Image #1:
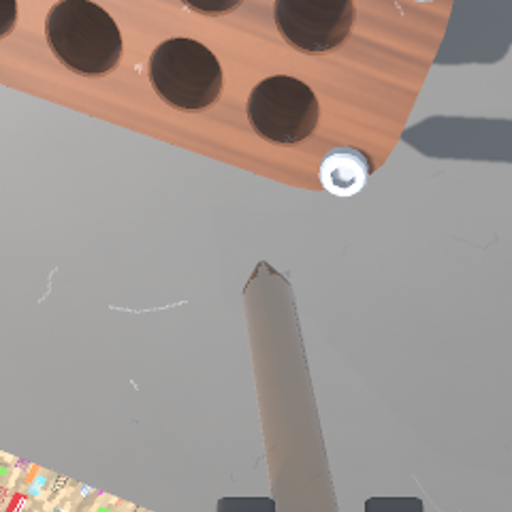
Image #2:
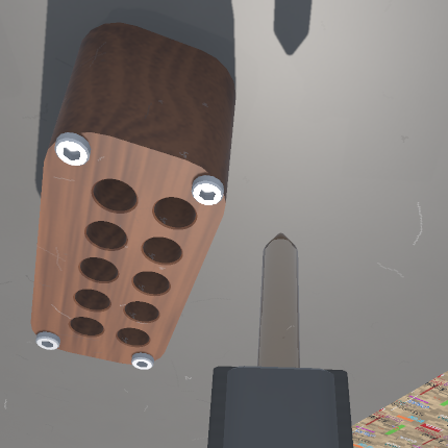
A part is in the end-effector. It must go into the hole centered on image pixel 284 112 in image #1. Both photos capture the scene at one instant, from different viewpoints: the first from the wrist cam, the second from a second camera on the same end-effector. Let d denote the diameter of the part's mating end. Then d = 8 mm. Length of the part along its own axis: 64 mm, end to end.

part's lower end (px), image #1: (262, 266)
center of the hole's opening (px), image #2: (174, 213)
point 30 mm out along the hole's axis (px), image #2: (158, 319)

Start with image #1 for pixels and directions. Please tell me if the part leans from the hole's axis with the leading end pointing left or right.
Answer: left
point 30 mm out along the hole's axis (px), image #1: (252, 247)

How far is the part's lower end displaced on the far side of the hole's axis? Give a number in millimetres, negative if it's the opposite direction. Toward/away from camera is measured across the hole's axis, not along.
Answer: 25

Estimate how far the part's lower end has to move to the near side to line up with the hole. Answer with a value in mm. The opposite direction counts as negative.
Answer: 25
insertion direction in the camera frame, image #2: [0.03, -0.86, 0.51]
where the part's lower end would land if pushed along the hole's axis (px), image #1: (263, 260)
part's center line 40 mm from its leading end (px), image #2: (279, 351)
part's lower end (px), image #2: (280, 236)
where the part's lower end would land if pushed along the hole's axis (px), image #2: (280, 232)
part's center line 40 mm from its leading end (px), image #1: (296, 457)

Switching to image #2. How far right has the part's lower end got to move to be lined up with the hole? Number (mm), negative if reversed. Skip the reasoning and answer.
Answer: -25

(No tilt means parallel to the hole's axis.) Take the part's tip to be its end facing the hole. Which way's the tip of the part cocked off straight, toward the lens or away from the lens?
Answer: Away

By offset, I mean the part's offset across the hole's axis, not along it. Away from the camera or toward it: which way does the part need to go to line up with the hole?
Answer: toward

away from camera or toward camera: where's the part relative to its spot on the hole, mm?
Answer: away from camera, 2 mm
